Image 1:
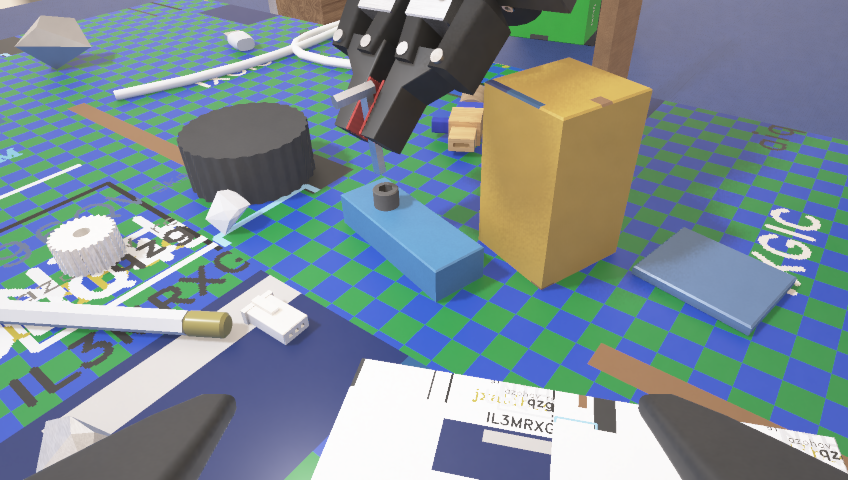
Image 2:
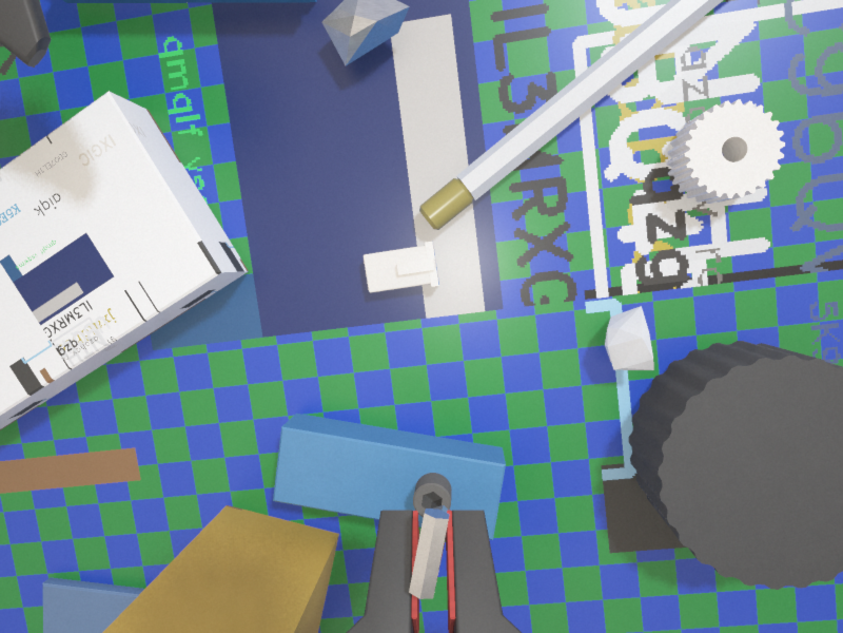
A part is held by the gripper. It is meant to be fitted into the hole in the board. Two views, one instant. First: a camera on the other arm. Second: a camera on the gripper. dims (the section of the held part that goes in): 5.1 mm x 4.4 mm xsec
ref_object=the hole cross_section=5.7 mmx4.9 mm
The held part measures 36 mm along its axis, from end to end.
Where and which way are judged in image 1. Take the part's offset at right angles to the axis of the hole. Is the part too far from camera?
Yes
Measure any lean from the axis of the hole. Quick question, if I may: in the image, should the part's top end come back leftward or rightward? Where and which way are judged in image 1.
It should come back 4° rightward.
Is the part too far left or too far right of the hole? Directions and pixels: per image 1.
left
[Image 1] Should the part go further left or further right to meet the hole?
right
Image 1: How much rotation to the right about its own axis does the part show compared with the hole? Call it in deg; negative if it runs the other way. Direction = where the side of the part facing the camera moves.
-2
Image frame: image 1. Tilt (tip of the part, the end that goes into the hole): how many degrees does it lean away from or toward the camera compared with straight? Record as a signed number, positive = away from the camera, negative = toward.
7°
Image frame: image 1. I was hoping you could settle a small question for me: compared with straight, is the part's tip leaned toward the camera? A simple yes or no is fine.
No
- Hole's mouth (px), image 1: (385, 188)
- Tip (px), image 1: (380, 171)
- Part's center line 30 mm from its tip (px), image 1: (367, 98)
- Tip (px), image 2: (441, 515)
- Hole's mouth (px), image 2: (431, 502)
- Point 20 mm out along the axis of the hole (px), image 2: (426, 543)
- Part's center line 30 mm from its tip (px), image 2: (426, 569)
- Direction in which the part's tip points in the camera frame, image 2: [0.13, 0.03, 0.99]
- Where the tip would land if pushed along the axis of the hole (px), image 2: (442, 503)
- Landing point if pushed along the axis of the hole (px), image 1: (381, 185)
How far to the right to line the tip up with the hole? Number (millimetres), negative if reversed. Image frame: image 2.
-3
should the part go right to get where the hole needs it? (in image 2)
no
